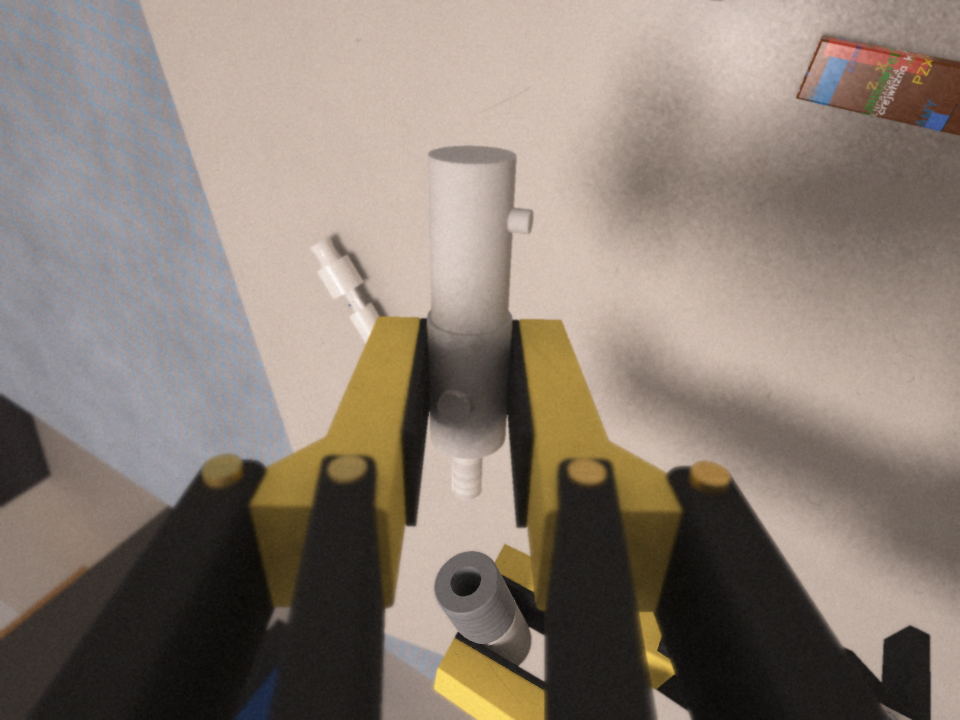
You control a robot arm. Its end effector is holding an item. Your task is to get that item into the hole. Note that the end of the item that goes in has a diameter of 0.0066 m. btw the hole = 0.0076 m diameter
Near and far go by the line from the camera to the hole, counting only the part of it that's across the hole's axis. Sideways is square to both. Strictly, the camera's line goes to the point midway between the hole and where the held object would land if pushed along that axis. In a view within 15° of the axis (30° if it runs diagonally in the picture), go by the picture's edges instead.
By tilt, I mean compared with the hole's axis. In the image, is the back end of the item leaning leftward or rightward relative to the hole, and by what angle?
Rightward, 21°
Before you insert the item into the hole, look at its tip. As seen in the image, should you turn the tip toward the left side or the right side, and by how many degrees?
The right side, 21 degrees
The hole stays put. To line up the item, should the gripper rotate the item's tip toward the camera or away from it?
Rotate the tip 3° away from the camera.
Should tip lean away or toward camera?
away
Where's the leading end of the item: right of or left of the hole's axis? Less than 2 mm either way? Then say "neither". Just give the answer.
right
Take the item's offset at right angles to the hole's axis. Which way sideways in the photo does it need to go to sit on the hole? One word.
left
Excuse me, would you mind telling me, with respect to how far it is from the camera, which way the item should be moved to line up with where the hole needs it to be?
Nearer the camera
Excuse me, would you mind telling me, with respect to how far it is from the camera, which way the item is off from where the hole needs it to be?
Too far from the camera
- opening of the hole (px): (465, 581)
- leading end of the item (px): (466, 490)
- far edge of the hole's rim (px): (459, 568)
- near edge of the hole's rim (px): (472, 593)
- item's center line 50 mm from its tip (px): (470, 276)
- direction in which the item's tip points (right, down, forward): [-0.02, 0.86, 0.52]
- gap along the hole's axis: 23 mm
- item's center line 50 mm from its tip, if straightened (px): (378, 315)
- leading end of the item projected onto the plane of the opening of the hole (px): (494, 545)
